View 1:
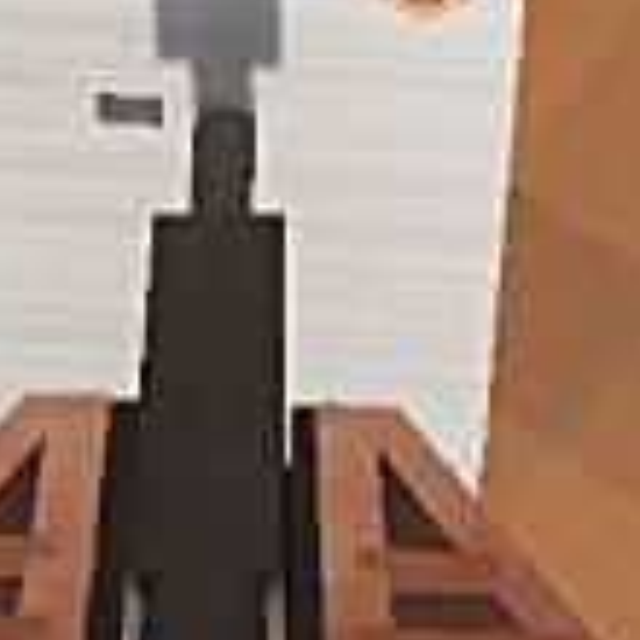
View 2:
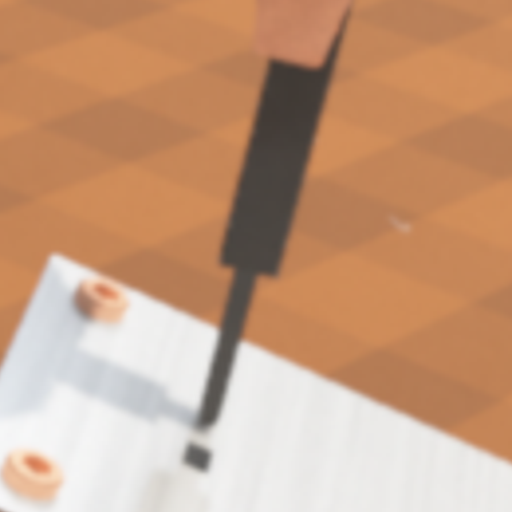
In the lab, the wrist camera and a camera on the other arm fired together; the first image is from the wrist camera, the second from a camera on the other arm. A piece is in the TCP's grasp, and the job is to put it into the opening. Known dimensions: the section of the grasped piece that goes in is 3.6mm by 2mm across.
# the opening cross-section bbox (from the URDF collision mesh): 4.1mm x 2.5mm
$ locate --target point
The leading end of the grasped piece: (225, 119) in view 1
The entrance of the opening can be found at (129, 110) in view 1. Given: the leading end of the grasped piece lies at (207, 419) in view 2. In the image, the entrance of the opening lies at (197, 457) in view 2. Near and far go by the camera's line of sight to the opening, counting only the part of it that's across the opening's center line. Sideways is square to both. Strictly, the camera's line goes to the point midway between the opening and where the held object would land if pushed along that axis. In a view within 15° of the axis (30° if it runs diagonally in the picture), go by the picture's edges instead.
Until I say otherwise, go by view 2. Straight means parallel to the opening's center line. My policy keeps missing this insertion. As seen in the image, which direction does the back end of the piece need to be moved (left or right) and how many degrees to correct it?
Right, 13 degrees
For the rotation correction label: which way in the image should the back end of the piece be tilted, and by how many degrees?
Right, 13°
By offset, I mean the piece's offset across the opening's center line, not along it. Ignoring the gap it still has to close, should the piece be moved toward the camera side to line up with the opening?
Yes
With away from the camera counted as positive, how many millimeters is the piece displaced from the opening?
5.8 mm
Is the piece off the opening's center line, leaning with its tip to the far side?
No
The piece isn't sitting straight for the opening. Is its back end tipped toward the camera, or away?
Away
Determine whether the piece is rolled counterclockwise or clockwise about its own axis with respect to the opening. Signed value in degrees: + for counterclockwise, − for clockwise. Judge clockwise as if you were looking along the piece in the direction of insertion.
2
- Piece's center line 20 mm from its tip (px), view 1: (217, 305)
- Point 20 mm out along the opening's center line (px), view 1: (79, 350)
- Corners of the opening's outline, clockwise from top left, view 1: (95, 93), (163, 97), (164, 127), (97, 123)
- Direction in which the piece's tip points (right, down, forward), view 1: [0.00, -0.57, 0.82]
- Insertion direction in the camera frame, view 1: [0.09, -0.73, 0.68]
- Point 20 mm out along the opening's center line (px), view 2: (307, 254)
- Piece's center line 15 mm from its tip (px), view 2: (251, 252)
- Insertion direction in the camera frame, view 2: [-0.33, 0.73, 0.60]
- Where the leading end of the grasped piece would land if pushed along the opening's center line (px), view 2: (205, 423)
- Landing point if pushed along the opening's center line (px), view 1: (225, 114)
